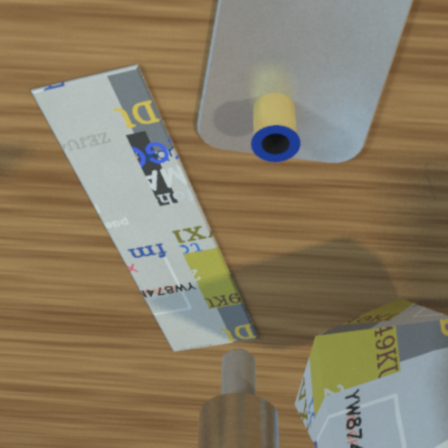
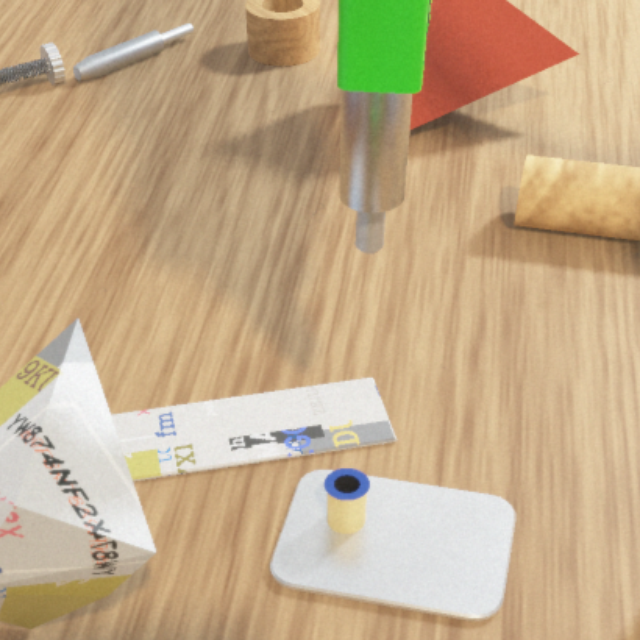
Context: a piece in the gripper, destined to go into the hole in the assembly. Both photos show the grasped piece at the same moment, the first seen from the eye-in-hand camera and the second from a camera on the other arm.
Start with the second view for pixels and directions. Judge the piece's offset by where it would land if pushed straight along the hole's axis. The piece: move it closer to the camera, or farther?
Closer

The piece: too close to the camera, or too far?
Too far
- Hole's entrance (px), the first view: (275, 143)
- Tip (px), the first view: (238, 355)
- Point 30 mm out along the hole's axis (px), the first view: (280, 247)
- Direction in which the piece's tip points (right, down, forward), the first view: [0.06, -0.62, 0.78]
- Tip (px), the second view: (369, 248)
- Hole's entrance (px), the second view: (347, 484)
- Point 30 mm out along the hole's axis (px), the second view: (349, 382)
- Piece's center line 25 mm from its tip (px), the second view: (375, 121)
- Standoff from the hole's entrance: 56.5 mm
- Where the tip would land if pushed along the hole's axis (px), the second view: (361, 461)
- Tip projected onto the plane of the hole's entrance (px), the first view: (239, 133)
